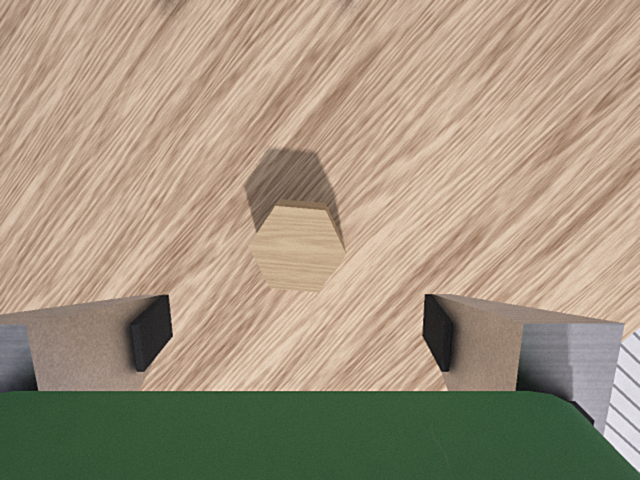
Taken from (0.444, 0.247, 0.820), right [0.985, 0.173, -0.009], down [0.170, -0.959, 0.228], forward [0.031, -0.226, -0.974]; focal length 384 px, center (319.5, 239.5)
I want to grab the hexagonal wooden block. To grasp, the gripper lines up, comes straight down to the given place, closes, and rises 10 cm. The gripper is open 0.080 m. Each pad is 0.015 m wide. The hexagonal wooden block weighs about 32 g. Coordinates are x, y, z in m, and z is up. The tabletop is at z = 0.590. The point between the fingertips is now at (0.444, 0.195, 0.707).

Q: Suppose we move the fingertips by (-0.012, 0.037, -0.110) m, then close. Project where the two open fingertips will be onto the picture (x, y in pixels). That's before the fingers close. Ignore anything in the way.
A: (229, 172) and (369, 171)

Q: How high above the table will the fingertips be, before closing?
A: 0.007 m

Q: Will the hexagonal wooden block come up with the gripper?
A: No.

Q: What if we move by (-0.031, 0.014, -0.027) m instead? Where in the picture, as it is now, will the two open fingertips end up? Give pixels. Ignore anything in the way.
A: (120, 239) and (333, 238)

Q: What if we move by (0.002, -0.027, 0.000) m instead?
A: (172, 389) and (411, 389)

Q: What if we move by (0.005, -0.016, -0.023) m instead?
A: (204, 329) and (411, 329)

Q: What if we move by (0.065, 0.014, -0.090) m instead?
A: (356, 242) and (503, 242)

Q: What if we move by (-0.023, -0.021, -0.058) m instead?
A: (166, 297) and (334, 296)

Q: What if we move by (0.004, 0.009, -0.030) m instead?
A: (212, 264) and (418, 263)

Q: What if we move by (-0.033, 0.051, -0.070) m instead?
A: (167, 139) and (340, 138)

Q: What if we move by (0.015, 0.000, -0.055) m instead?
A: (250, 270) and (424, 270)
